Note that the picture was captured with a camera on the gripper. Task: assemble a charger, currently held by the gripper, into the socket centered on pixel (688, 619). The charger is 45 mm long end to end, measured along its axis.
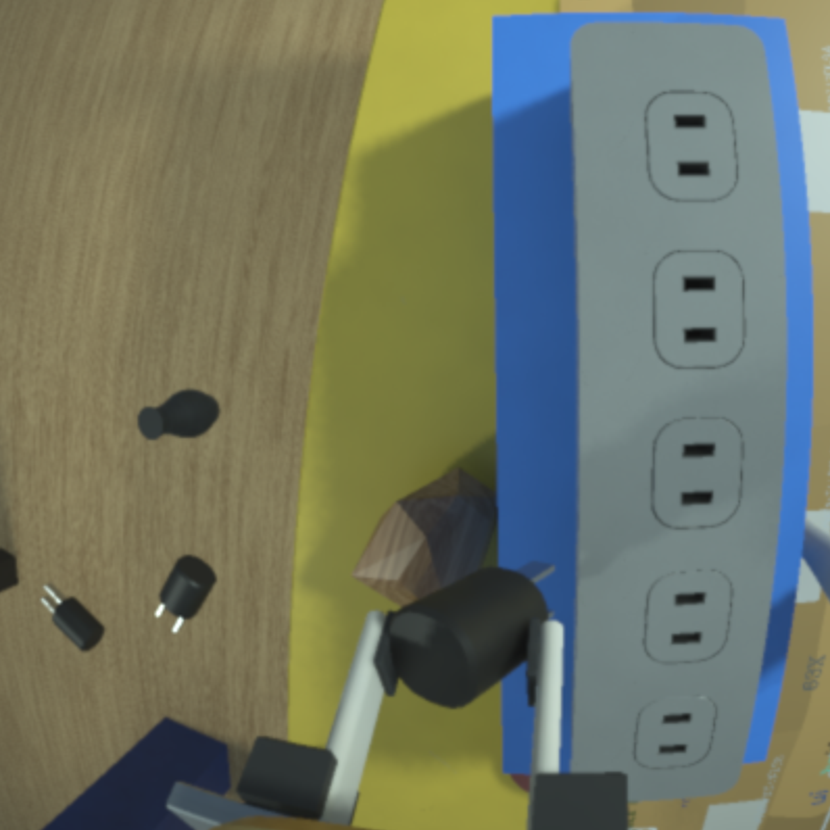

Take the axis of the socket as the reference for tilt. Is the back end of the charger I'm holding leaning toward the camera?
Yes.
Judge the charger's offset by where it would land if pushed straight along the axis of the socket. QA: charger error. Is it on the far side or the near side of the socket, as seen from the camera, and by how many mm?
Near side, 22 mm
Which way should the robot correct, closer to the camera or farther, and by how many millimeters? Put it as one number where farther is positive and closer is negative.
+22 mm
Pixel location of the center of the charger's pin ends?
[543, 587]
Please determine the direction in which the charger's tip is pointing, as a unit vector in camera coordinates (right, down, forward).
[0.54, 0.07, 0.84]
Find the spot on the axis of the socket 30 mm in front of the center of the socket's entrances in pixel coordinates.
[710, 677]
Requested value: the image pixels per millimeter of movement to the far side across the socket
3.0
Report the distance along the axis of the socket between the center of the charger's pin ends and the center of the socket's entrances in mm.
8 mm
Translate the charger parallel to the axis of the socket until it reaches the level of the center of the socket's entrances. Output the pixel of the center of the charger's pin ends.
[545, 575]
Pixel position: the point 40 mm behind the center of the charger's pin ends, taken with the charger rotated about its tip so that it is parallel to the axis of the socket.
[535, 674]
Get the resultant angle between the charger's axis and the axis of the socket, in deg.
27°
